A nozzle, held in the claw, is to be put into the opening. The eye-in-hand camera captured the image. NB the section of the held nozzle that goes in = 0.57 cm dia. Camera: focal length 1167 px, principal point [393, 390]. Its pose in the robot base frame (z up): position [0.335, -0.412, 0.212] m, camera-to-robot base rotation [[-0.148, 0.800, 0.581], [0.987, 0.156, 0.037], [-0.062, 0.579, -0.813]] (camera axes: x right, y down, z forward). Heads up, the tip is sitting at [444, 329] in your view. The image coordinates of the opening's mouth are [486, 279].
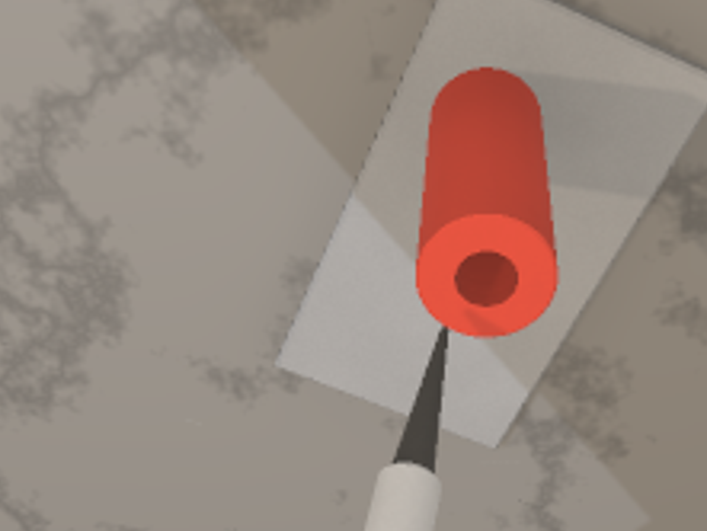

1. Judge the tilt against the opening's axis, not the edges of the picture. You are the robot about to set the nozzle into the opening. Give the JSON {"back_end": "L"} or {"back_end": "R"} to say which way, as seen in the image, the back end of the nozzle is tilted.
{"back_end": "L"}
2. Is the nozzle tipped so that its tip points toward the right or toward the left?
Its tip points toward the right.
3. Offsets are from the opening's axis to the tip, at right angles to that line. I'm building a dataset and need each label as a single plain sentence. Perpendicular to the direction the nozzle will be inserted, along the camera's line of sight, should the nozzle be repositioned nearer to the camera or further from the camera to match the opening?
It should be repositioned nearer to the camera.
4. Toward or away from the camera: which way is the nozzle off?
Away from the camera
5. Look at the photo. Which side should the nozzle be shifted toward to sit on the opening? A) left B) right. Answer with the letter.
B
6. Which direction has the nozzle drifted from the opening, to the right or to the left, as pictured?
It has drifted to the left.
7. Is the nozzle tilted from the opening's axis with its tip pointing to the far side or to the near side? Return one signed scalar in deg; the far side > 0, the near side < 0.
-18
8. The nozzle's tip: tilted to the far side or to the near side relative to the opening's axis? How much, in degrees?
Near side, 18°
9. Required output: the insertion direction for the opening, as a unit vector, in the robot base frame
[0.00, 0.00, -1.00]
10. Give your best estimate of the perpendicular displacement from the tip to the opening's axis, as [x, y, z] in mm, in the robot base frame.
[-5.8, 4.7, 0.0]
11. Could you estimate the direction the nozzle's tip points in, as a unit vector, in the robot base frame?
[-0.32, 0.09, -0.94]
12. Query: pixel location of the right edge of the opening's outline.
[518, 279]
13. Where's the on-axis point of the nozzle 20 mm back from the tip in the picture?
[417, 448]
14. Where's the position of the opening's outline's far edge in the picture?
[485, 306]
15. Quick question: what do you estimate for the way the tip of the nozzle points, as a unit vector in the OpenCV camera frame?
[0.20, -0.79, 0.58]
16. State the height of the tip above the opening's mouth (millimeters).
5.4 mm
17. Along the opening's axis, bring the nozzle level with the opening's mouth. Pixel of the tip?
[445, 309]
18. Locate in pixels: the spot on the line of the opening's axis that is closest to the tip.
[486, 299]
